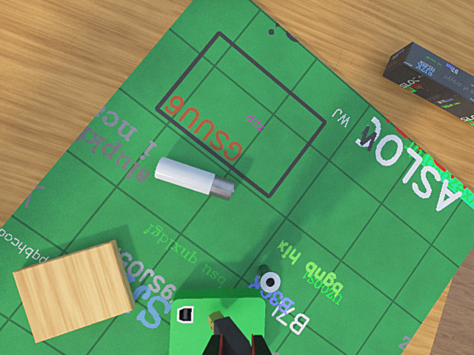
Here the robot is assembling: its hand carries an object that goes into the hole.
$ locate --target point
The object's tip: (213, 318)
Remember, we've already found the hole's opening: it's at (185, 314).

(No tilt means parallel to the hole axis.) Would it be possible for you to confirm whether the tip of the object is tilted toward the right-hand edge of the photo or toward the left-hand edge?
It is tilted toward the left-hand edge.
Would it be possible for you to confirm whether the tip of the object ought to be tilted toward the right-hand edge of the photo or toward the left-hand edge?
It ought to be tilted toward the right-hand edge.
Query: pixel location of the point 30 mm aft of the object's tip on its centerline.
(235, 349)
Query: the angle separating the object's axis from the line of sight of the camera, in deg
36°
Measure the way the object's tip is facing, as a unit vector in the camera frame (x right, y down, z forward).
[-0.45, 0.00, 0.90]
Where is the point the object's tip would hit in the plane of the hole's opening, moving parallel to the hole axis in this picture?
(213, 313)
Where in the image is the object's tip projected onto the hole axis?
(184, 319)
